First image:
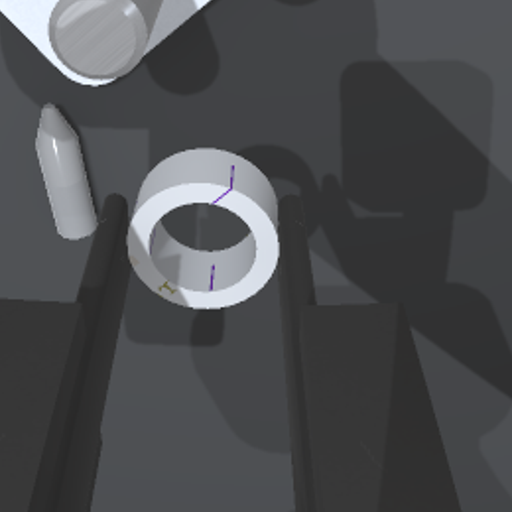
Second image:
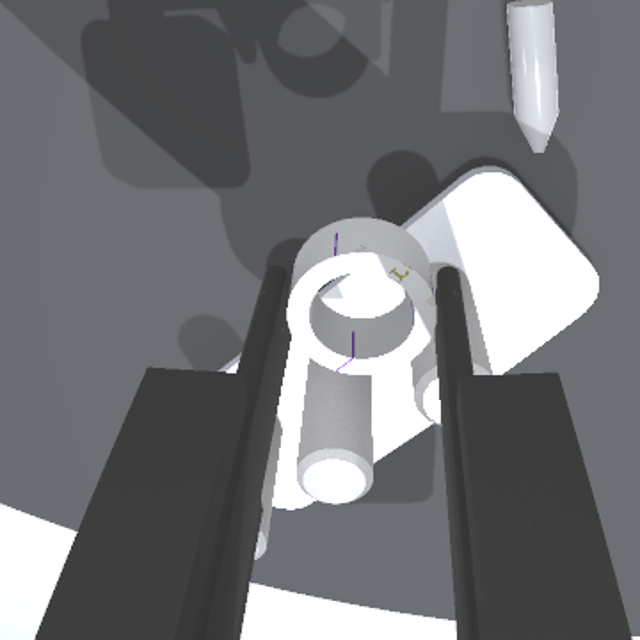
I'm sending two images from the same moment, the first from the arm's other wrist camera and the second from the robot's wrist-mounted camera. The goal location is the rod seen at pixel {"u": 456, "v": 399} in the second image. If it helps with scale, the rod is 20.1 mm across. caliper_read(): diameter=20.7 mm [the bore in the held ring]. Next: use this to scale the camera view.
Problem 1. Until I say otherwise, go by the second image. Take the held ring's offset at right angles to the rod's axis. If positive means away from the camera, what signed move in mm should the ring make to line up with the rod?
+38 mm
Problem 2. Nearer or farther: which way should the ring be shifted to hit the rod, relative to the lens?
Farther
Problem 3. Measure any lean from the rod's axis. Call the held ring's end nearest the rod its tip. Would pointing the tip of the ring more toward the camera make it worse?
Yes
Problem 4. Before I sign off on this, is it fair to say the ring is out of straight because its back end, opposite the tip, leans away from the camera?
Yes
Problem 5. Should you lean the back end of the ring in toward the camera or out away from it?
toward
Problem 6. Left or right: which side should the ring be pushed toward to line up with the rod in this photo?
right
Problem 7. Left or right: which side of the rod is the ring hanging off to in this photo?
left
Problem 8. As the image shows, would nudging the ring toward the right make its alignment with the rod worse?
No
